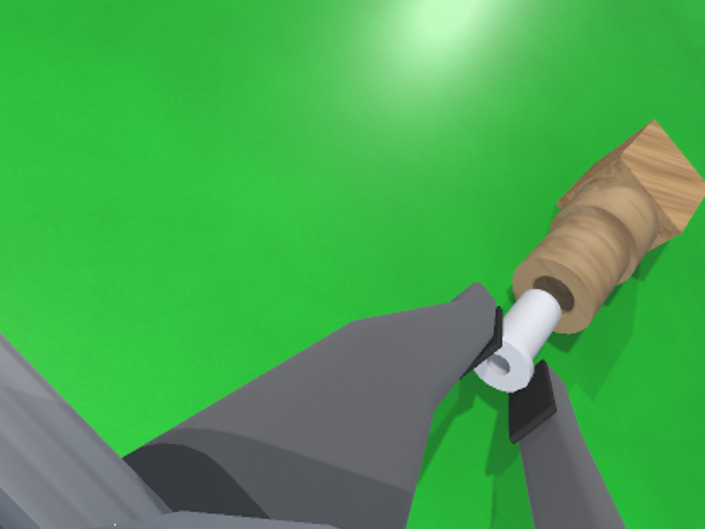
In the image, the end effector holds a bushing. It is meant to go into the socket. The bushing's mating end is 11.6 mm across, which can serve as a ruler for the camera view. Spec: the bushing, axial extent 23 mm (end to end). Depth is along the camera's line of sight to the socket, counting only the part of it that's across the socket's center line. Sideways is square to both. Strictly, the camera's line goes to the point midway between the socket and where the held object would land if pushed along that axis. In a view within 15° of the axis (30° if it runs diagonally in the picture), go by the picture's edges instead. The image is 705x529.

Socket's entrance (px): (551,297)
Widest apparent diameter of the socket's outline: 46 px
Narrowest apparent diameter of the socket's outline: 32 px
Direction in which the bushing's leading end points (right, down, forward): [0.45, -0.49, 0.75]
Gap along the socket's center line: 6.7 mm
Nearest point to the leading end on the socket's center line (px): (539,311)
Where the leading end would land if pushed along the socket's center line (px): (552,293)
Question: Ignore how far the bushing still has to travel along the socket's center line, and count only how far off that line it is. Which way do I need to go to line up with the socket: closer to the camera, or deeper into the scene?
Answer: Deeper into the scene.
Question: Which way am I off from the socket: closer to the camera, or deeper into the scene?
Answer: Closer to the camera.
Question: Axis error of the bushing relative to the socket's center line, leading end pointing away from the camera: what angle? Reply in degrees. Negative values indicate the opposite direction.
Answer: +4
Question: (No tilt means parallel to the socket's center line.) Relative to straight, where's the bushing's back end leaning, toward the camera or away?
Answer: It's leaning toward the camera.
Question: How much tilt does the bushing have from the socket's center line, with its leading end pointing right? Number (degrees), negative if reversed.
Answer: -2
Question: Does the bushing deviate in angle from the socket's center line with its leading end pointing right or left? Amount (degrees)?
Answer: 2° left
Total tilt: 5°
